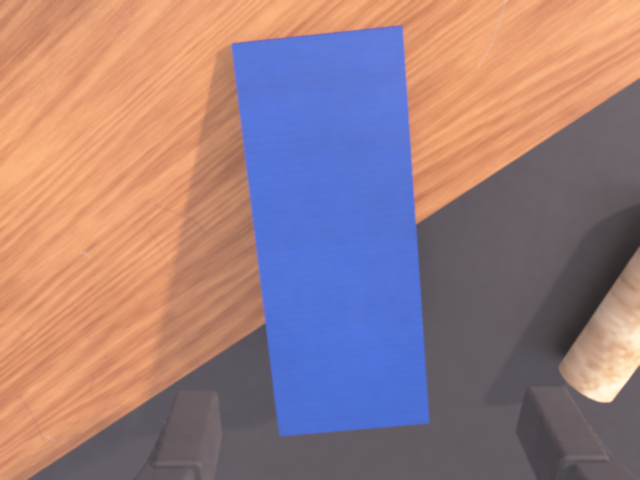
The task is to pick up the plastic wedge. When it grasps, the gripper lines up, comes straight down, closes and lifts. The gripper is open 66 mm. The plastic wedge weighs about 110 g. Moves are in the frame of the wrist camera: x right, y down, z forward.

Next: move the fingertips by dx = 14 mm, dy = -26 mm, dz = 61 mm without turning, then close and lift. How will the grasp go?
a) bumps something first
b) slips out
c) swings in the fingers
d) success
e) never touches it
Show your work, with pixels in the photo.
Open fingertips: (295, 275) and (492, 273)
Their height above the table: 12 mm
Way in: a finger hits the plastic wedge at (290, 317).
Answer: a

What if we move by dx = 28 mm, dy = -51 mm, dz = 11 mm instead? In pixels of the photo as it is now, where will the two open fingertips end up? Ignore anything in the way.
(347, 186) and (621, 185)

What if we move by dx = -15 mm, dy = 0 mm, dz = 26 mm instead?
(180, 382) and (426, 379)

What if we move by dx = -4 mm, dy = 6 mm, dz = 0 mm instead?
(199, 441) and (499, 437)

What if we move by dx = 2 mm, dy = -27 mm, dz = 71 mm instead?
(264, 271) and (451, 270)

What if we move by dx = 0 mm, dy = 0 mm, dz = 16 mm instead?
(232, 393) and (496, 390)

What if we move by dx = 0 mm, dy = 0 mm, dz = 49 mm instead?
(249, 362) and (460, 360)

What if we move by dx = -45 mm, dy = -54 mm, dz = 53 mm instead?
(108, 190) and (315, 189)

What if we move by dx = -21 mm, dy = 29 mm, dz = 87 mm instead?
(207, 414) and (379, 412)
